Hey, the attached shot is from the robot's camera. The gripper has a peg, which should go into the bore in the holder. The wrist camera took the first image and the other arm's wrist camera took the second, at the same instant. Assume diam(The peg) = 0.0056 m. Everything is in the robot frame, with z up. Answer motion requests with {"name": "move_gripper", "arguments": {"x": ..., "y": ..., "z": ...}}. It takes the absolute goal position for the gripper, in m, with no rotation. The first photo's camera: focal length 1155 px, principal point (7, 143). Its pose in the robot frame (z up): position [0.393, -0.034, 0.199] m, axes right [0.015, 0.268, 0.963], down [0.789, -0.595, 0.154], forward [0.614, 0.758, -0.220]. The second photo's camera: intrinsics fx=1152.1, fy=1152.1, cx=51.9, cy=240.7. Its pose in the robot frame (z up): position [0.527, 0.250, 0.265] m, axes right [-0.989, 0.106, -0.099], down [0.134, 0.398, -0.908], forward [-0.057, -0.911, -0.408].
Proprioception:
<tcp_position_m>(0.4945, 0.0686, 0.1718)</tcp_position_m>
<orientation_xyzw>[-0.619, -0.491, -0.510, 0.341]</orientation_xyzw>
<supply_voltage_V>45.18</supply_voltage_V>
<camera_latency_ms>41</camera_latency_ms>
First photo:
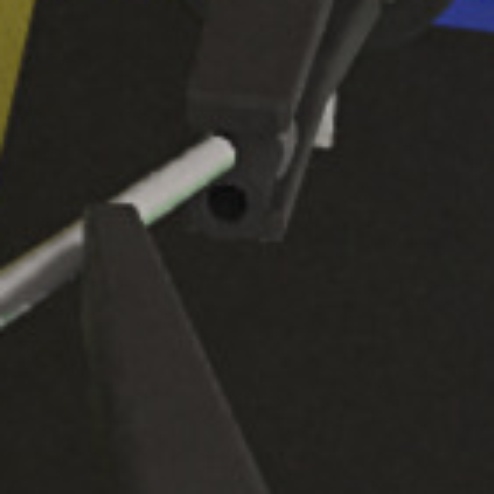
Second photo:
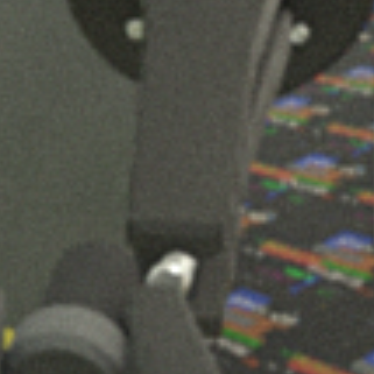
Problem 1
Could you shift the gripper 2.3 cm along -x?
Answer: {"name": "move_gripper", "arguments": {"x": 0.4715, "y": 0.0686, "z": 0.1718}}

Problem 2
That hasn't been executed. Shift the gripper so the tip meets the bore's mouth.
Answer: {"name": "move_gripper", "arguments": {"x": 0.5043, "y": 0.0684, "z": 0.1737}}
